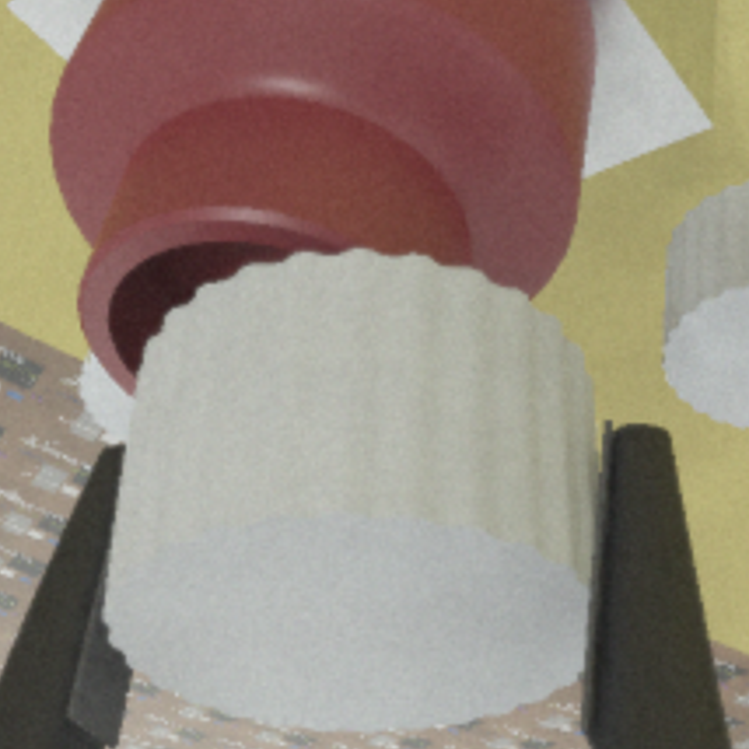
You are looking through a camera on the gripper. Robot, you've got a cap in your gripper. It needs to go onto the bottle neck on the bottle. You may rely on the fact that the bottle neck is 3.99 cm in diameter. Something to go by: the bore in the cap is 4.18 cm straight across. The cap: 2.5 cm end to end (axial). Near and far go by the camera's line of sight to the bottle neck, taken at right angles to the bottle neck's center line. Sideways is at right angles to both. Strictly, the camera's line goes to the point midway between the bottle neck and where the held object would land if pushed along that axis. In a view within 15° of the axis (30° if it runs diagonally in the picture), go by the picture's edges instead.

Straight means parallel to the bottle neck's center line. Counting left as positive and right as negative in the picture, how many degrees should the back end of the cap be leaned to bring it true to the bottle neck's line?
6°
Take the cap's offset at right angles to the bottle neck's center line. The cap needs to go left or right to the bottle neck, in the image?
Left
